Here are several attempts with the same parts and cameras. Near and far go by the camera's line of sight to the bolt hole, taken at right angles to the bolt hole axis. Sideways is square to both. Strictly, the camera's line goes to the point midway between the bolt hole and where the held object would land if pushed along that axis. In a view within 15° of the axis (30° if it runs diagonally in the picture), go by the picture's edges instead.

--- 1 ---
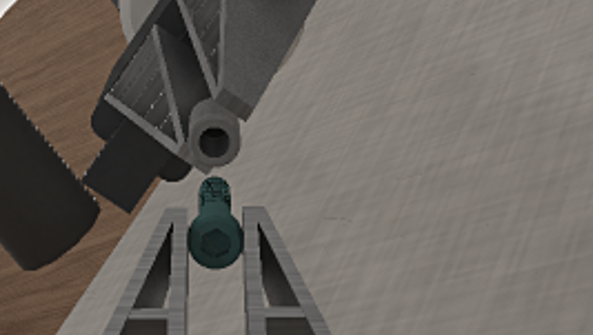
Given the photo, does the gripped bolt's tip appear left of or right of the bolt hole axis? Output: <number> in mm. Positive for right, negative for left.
0

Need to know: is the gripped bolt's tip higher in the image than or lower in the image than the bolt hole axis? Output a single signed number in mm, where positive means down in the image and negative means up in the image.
0
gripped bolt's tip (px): [214, 190]
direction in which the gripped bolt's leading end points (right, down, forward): [0.01, -0.15, 0.99]

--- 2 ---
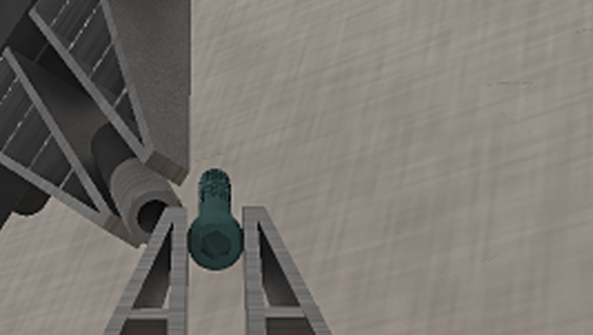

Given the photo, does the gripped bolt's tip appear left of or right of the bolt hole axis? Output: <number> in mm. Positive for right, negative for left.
7

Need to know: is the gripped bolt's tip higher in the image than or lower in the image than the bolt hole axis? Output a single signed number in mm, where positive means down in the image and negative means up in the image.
-5
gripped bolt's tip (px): [214, 182]
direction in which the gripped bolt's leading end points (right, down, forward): [0.01, -0.20, 0.98]

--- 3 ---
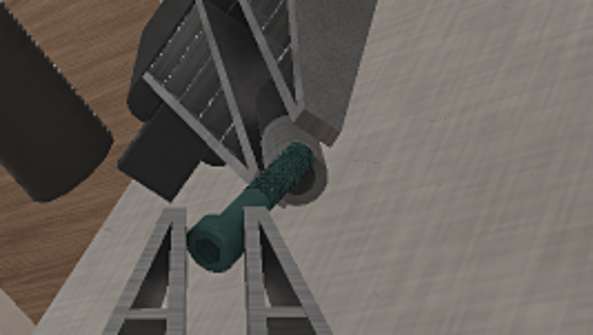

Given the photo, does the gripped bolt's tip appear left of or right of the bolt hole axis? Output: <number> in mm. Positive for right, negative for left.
1

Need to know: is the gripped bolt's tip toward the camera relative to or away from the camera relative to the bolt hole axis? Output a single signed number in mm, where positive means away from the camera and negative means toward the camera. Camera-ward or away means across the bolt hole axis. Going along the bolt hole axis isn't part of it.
-3
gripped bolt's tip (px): [301, 155]
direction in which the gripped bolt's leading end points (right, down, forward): [0.52, -0.41, 0.75]

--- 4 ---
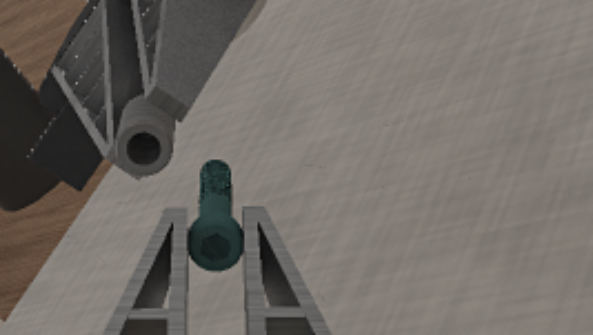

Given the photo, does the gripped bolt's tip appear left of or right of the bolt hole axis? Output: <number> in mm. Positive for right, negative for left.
10
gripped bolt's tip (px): [215, 173]
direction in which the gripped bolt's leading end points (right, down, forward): [0.02, -0.27, 0.96]

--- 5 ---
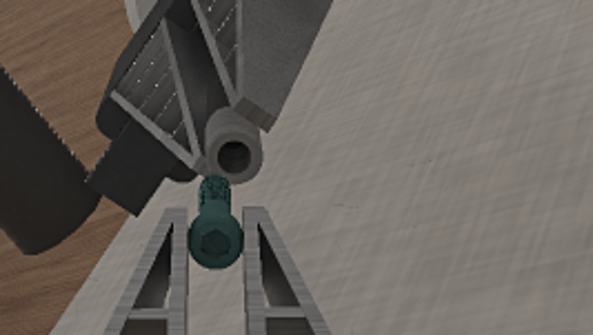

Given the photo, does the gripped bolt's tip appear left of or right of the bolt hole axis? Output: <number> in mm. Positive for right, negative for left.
-3

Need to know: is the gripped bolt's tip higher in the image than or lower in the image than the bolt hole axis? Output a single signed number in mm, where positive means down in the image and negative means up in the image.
1
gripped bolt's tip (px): [214, 188]
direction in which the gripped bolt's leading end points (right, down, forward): [0.01, -0.17, 0.99]

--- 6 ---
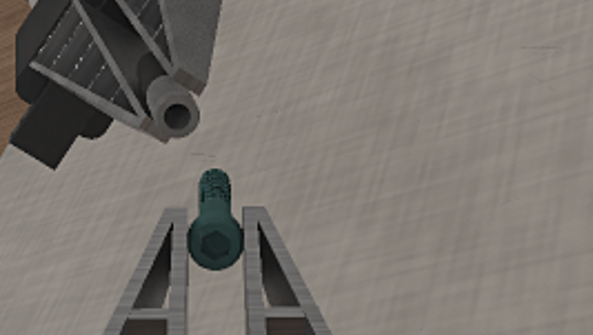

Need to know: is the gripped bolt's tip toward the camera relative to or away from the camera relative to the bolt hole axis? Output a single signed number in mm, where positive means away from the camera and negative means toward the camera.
-7
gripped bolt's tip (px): [214, 182]
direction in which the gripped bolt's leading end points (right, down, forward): [0.01, -0.20, 0.98]

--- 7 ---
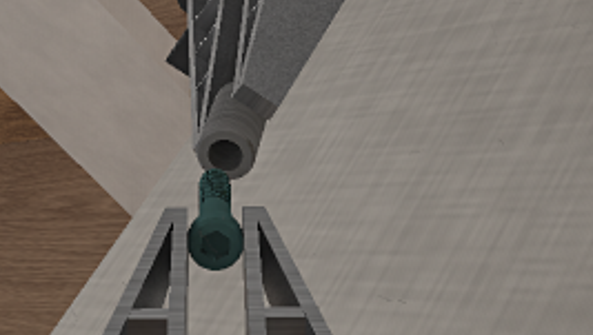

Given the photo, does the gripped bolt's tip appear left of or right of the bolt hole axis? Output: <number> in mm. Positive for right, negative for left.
0

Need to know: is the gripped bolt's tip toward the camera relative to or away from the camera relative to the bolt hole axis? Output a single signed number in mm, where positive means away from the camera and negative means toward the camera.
1
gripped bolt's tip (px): [214, 182]
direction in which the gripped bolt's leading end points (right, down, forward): [0.01, -0.20, 0.98]

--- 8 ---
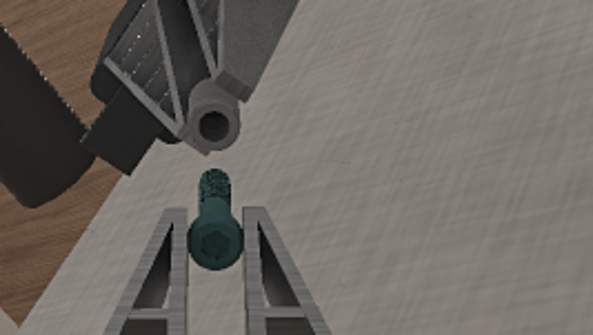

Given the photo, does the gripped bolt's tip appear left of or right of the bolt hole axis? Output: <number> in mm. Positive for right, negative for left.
0

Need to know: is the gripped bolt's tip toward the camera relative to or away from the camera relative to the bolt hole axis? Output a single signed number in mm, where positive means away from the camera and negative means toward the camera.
0
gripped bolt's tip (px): [214, 182]
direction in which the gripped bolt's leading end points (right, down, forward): [0.01, -0.20, 0.98]
